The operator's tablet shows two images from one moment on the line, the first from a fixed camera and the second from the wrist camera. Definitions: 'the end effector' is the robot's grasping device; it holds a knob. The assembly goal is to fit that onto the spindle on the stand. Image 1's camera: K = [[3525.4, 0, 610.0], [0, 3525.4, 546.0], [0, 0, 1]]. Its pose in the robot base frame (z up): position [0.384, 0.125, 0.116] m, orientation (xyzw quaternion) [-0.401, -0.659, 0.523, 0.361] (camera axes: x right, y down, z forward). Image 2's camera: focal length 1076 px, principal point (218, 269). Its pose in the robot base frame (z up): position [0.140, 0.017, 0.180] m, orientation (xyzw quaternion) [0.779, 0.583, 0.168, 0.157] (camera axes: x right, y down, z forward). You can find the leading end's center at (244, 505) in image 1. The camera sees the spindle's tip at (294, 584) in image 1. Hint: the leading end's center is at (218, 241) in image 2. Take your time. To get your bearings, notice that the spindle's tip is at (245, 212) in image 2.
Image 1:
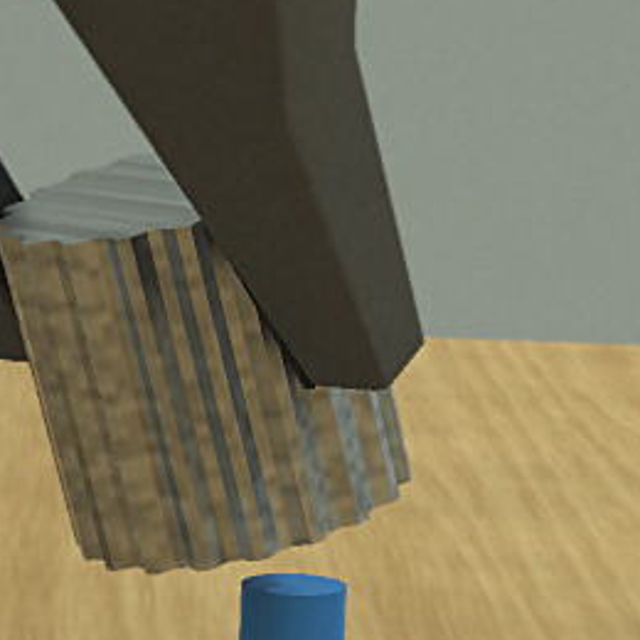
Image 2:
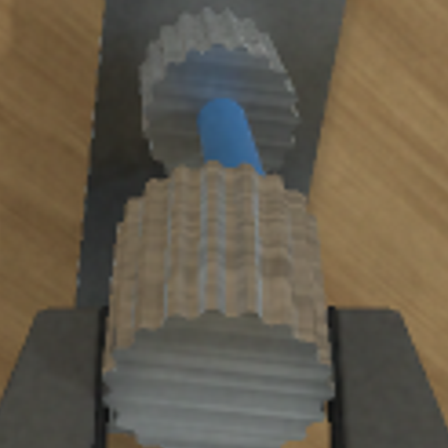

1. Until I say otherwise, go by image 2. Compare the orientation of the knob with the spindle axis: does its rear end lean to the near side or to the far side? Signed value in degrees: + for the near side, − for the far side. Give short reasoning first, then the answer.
If it were straight, the knob would be seen about 25° from end-on
It's seen about 41° from end-on
Its rear end leans 41 - 25 = 16° to the far side, so its leading end points to the near side
Final answer: -16
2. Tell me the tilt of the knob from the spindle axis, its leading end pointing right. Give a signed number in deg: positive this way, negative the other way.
8
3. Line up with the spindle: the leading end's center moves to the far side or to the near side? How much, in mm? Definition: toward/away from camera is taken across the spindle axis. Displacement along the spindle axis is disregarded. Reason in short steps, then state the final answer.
Image 2: leading end at (218, 241), spindle at (245, 212)
Image 1: leading end at (244, 505), spindle at (294, 584)
Let g be the gap along the axis, d the offset away from image 2's camera, and s the offset to the right in image 2
s ≈ -3.6 mm
In image 2 it looks 2.4 mm out along the axis: 0.41 g + 0.91 d + 0.03 s = 2.4
In image 1 it looks 5.0 mm out along the axis: 0.98 g - 0.17 d - 0.11 s = 5.0
Solving: g = 4.8 mm, d = 0.6 mm
Final answer: Near side, 0.6 mm
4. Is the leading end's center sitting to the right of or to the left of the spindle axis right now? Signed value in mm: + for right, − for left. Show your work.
Leading end at (218, 241), spindle at (245, 212)
Gap along the axis ≈ 4.8 mm
Pushed straight on, it lands at (214, 224)
Its miss has a component of 32.0 px left
Scale that way ≈ 8.83 px/mm
Offset = 32.0 / 8.83 = 3.6 mm
Final answer: -3.6
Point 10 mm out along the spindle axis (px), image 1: (300, 431)
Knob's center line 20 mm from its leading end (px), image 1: (173, 211)
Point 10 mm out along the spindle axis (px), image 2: (254, 249)
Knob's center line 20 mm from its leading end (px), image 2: (218, 379)
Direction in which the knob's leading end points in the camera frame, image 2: [0.00, -0.68, 0.74]
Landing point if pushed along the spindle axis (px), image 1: (242, 577)
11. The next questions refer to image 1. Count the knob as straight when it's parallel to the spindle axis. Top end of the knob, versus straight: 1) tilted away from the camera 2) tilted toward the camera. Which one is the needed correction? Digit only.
1
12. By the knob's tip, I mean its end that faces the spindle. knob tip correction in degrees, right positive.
-15
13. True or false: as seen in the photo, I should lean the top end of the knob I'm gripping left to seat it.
False
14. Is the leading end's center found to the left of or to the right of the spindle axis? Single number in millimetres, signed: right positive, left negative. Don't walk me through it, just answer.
-3.4
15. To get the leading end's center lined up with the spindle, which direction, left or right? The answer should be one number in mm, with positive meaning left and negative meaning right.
-3.4
